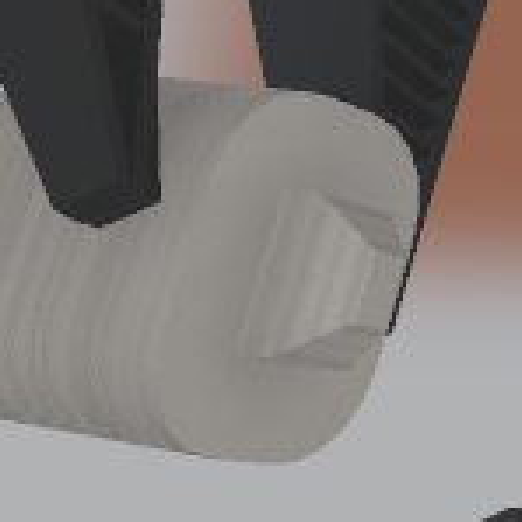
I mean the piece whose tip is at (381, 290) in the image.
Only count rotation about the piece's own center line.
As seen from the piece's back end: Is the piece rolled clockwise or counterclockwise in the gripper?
clockwise
